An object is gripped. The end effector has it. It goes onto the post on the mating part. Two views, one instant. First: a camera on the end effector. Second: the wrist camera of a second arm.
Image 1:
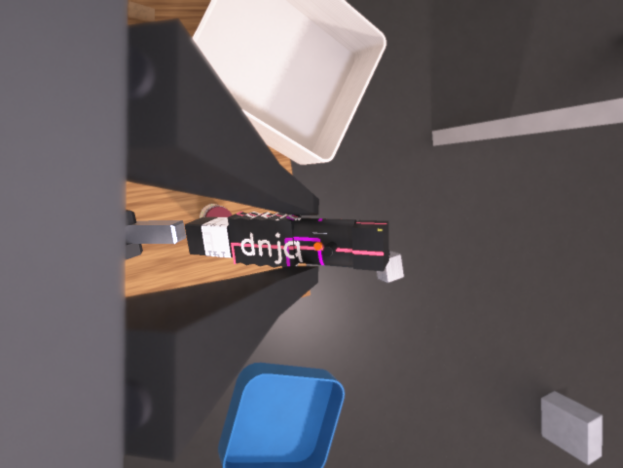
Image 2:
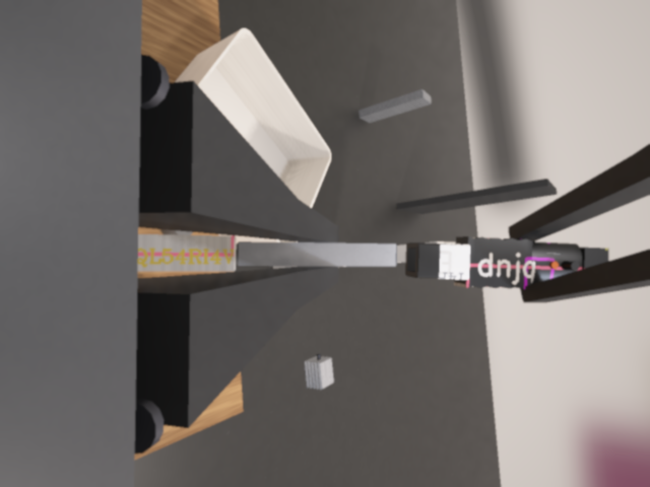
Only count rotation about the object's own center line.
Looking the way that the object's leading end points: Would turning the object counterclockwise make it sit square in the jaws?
No

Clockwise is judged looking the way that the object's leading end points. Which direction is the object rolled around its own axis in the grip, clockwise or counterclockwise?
Counterclockwise

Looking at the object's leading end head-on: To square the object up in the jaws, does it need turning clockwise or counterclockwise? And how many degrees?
Counterclockwise, 18 degrees
